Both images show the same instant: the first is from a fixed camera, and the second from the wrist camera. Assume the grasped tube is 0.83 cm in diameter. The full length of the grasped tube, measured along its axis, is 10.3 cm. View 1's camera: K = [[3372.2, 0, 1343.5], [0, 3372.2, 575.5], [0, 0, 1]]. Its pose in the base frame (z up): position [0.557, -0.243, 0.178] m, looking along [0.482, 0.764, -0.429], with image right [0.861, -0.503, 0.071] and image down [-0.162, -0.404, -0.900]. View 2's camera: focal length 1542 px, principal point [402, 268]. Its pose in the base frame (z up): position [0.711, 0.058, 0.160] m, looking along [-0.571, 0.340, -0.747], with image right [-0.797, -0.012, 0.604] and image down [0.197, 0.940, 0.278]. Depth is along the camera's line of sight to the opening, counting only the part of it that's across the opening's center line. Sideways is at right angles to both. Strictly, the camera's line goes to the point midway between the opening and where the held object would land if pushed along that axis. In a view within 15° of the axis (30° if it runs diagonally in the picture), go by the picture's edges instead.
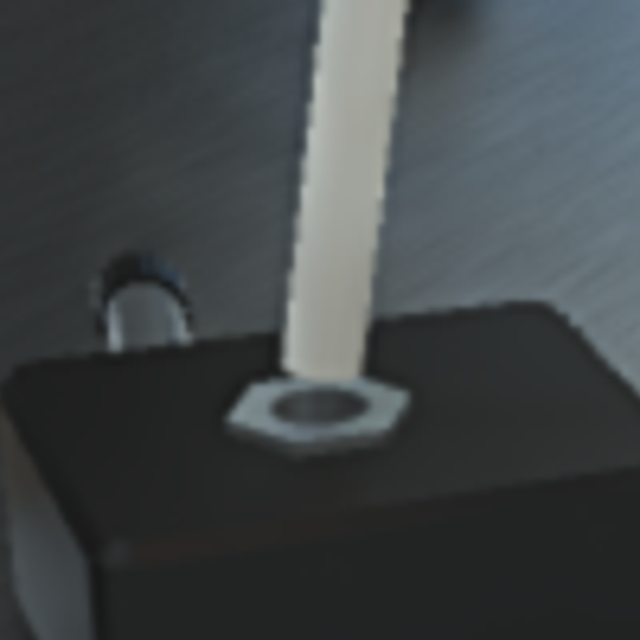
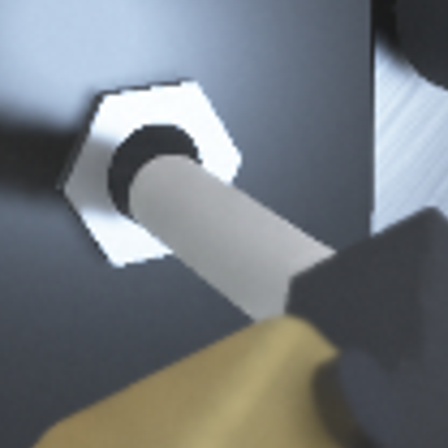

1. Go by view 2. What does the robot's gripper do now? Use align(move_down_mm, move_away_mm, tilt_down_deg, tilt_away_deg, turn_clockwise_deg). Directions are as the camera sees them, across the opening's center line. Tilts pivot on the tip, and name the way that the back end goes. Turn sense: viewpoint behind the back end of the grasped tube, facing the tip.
align(-1.3, 0.0, -4, 8, 0)
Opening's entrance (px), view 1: [320, 406]
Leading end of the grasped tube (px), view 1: [321, 367]
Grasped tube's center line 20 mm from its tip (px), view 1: [342, 193]
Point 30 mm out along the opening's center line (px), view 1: [303, 143]
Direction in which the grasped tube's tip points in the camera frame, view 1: [-0.22, 0.91, 0.36]
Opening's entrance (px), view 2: [155, 174]
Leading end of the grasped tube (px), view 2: [169, 196]
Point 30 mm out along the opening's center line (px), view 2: [327, 256]
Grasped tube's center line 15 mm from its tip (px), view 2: [227, 238]
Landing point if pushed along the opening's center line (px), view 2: [149, 186]
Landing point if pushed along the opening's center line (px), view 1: [324, 401]

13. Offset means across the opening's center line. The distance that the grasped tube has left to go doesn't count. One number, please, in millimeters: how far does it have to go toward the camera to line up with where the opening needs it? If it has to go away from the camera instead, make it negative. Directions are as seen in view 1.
+1 mm
